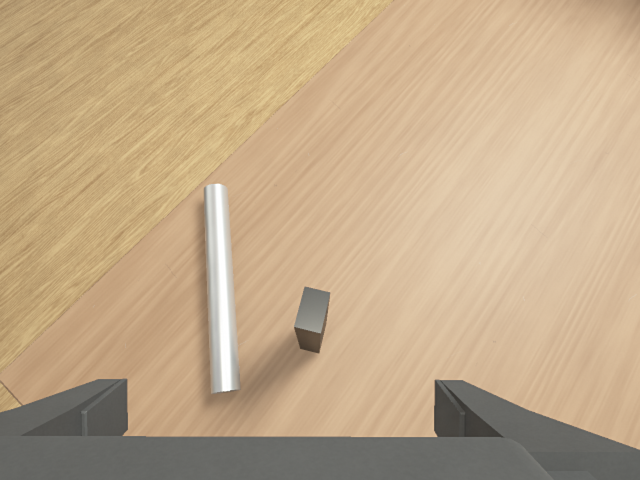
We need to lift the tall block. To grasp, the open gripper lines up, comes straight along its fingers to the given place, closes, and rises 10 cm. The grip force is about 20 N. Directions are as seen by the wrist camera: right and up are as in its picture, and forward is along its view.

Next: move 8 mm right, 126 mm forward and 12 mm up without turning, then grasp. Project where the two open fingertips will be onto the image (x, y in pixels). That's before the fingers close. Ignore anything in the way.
(242, 298) and (387, 298)

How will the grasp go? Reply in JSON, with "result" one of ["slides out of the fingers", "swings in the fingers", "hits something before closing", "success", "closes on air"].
{"result": "success"}

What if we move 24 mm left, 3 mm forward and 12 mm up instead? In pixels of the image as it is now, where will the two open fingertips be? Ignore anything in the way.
(53, 360) and (352, 361)

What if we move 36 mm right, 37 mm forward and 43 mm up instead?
(268, 251) and (498, 252)

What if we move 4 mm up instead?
(128, 391) and (433, 392)

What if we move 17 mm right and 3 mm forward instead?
(189, 397) and (486, 398)
